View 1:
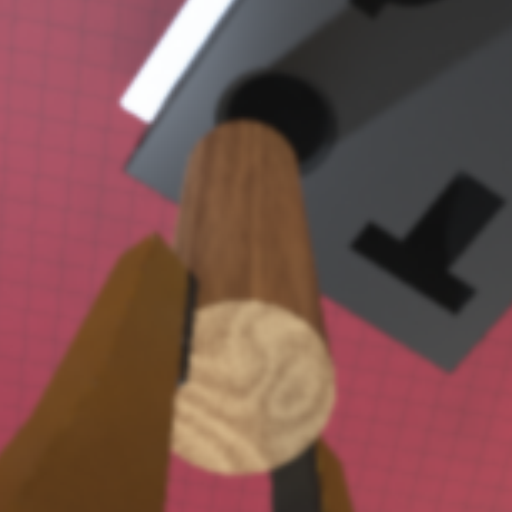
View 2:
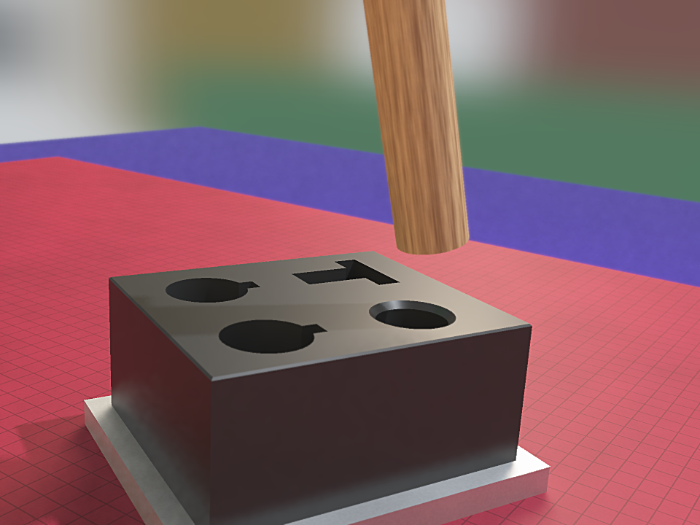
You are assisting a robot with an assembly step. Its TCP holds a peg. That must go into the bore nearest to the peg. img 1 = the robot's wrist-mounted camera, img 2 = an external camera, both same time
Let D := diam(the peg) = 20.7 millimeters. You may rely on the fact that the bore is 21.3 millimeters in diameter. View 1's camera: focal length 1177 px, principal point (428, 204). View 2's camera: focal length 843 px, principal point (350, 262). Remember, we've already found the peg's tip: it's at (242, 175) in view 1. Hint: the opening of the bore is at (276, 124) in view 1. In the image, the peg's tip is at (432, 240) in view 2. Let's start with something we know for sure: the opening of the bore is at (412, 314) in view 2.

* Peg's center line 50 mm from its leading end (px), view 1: (242, 258)
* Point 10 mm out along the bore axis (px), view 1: (270, 144)
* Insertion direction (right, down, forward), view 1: [0.00, -0.44, 0.90]
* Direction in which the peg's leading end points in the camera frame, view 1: [-0.15, -0.27, 0.95]
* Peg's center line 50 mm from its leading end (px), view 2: (411, 63)
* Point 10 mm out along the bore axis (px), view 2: (414, 281)
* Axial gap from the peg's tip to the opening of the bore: 22.3 mm
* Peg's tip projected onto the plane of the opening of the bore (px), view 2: (426, 315)
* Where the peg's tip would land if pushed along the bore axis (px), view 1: (257, 130)
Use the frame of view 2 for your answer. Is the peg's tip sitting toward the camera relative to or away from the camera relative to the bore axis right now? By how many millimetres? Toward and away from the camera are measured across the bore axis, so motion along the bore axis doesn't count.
0.0 mm
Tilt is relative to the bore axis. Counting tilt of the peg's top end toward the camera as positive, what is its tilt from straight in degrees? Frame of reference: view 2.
7°
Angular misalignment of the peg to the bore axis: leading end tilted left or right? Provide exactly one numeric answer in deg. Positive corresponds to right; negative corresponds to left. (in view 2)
11
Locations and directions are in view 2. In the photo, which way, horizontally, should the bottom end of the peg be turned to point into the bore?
Left
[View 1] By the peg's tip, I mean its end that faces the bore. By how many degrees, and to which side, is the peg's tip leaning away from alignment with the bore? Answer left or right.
5 degrees, left
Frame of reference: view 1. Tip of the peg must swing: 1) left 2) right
2
